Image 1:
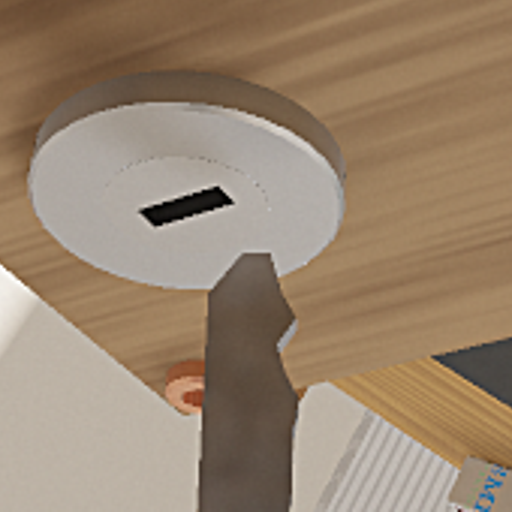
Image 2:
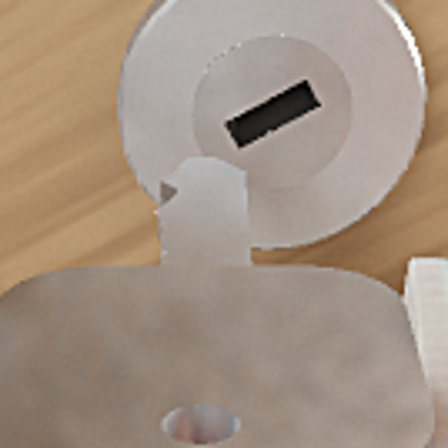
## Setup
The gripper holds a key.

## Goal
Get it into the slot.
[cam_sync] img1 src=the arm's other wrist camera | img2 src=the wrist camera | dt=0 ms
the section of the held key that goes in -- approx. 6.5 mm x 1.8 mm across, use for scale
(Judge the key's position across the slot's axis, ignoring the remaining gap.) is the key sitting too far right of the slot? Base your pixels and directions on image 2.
no

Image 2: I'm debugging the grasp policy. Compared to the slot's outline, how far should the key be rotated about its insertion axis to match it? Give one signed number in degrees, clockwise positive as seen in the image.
-29.3°

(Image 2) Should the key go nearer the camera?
Yes

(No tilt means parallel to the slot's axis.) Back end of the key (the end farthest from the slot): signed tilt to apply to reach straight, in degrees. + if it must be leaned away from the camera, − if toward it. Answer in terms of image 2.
3.6°

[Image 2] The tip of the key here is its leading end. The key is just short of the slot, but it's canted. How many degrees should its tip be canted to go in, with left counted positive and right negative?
+1.6°

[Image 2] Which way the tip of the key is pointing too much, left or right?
It points too much to the right.
